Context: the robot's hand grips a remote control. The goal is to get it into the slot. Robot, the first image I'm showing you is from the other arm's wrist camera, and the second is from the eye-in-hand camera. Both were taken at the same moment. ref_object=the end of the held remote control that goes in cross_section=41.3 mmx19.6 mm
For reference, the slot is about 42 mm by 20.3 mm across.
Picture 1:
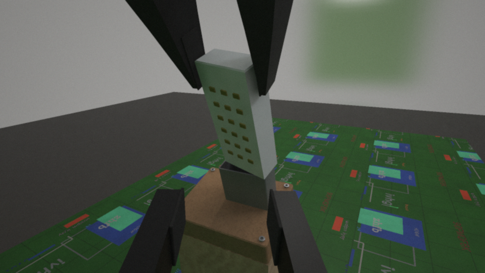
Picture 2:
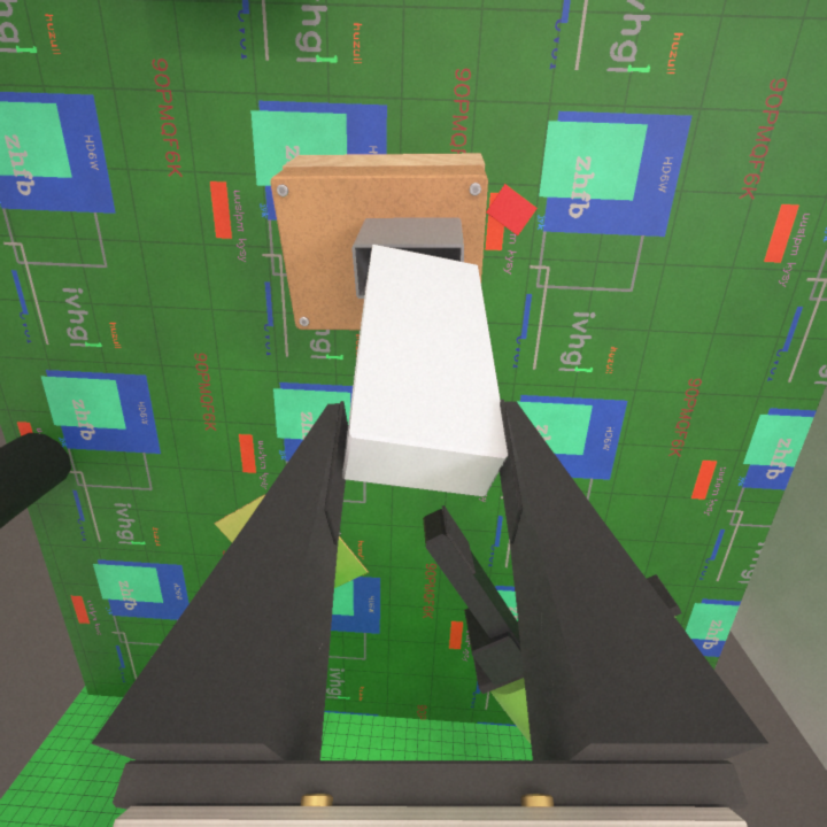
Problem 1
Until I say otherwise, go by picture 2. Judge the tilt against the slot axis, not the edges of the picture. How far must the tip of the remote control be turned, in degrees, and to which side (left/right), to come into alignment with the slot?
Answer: 4 degrees, right
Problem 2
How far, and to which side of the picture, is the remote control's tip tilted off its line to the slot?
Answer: 4° to the left
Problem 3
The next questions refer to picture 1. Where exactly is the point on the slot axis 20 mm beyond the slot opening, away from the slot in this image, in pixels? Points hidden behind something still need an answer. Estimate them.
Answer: [243, 146]
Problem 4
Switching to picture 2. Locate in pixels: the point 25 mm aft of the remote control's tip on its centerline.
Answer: [420, 312]
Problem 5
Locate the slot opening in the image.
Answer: [408, 272]
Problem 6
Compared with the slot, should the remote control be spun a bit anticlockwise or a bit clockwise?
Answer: anticlockwise
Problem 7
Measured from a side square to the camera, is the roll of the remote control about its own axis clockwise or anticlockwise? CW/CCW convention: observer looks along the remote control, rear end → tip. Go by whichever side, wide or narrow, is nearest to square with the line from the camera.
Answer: clockwise
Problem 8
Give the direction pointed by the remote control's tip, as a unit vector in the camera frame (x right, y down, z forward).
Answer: [0.00, -0.73, 0.68]
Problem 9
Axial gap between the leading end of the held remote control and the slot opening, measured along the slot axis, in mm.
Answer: 4 mm
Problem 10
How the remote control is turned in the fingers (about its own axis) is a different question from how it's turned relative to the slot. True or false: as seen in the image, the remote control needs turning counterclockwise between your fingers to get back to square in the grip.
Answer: True
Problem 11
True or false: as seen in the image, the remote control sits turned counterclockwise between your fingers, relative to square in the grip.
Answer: False
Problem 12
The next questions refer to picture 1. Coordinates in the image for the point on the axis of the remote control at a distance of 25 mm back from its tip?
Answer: [246, 141]
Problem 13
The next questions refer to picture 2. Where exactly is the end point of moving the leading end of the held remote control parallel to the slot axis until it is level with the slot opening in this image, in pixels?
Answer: [420, 272]
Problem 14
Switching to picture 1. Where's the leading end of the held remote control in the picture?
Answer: [250, 162]
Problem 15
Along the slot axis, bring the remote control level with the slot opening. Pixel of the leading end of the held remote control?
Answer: [251, 166]
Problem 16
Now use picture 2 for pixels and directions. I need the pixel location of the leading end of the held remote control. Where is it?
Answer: [420, 276]
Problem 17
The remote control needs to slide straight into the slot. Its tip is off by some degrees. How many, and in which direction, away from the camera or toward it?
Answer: 10 degrees, toward the camera.
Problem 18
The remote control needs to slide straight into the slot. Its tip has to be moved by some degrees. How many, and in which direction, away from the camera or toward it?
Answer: 10 degrees, away from the camera.
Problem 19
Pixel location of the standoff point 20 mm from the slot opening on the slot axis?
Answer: [405, 292]
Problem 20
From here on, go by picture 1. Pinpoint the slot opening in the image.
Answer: [246, 165]
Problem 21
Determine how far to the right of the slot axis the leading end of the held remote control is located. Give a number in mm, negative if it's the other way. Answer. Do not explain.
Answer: 4
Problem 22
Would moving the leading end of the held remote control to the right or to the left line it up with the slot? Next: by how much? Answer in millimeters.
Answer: left, 4 mm
